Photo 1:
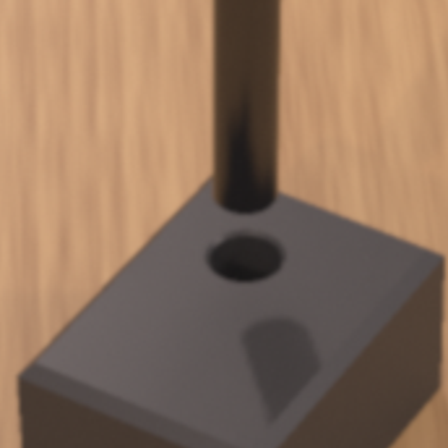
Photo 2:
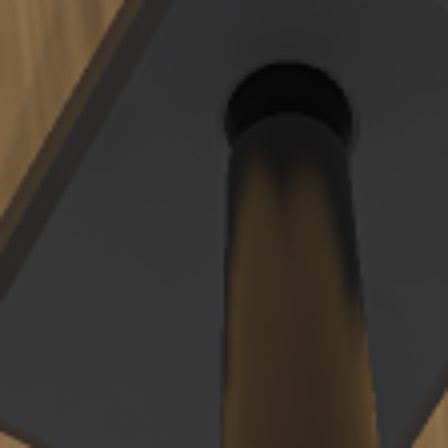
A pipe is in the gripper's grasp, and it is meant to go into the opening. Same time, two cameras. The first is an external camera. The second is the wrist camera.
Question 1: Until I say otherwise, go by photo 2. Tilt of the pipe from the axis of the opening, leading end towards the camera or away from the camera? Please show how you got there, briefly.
Leading end at (288,171)
30 mm back along its center line: (297,405)
If it were straight, that would be at (285,364)
The difference has a component of 41.1 px away from the camera
At about 19.2 px/mm, that's 41.1 / 19.2 = 2.1 mm
Its back end leans asin(2.1 / 30) = 4° that way, so its leading end points towards the camera
Answer: towards
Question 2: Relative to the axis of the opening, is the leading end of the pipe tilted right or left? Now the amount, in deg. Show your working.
Leading end at (288,171)
30 mm back along its center line: (297,405)
If it were straight, that would be at (285,364)
The difference has a component of 13.4 px right
At about 20.54 px/mm, that's 13.4 / 20.54 = 0.7 mm
Its back end leans asin(0.7 / 30) = 1° that way, so its leading end points left
Answer: 1 degree left
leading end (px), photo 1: (245,191)
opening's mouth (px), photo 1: (245,256)
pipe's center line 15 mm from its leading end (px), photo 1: (246,91)
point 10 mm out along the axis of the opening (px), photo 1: (244,187)
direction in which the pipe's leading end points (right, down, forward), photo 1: [-0.02, 0.69, 0.72]
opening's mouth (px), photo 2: (288,125)
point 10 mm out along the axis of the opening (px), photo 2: (287,174)
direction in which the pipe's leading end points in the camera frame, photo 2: [-0.02, -0.29, 0.96]
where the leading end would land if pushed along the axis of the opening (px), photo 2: (289,125)
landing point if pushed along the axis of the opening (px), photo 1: (246,256)
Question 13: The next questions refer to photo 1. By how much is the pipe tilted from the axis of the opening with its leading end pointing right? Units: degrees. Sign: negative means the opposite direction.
-1
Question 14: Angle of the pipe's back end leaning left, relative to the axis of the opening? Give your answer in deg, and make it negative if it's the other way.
-1
